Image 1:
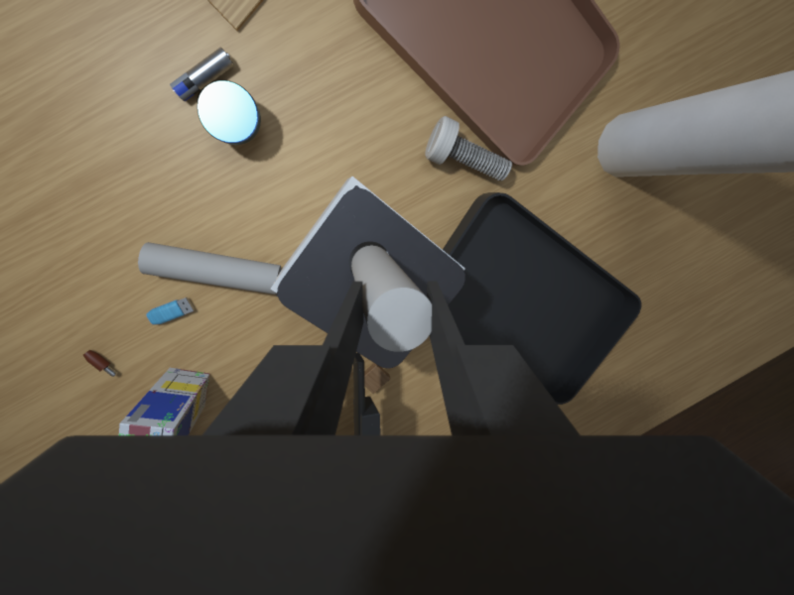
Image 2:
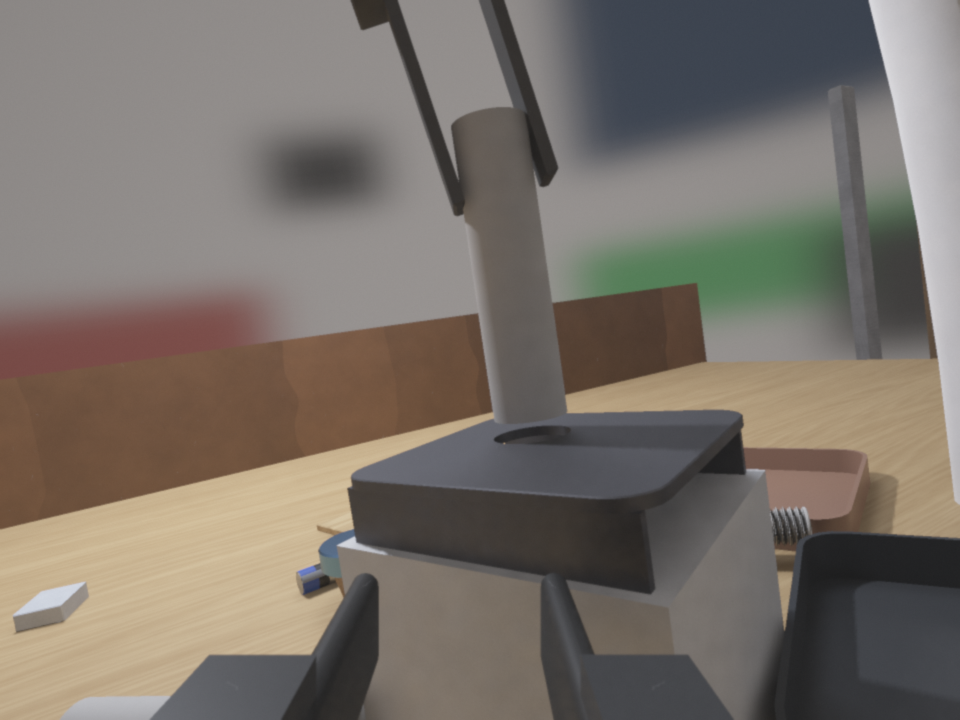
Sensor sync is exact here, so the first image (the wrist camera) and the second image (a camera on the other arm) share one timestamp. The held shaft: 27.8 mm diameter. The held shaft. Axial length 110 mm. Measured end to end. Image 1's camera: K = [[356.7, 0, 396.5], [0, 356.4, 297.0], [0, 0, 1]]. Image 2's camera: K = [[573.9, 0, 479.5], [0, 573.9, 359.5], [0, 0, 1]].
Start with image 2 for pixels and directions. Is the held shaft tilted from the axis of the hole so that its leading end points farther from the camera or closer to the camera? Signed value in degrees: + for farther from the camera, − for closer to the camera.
0
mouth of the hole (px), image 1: [369, 262]
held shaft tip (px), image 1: [371, 265]
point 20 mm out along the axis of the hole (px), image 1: [373, 268]
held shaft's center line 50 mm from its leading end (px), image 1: [381, 283]
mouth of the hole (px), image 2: [532, 434]
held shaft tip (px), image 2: [530, 415]
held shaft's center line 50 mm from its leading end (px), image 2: [511, 284]
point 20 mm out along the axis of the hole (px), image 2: [524, 382]
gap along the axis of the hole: 7.3 mm
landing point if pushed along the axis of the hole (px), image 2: [533, 434]
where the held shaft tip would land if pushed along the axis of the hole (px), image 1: [370, 263]
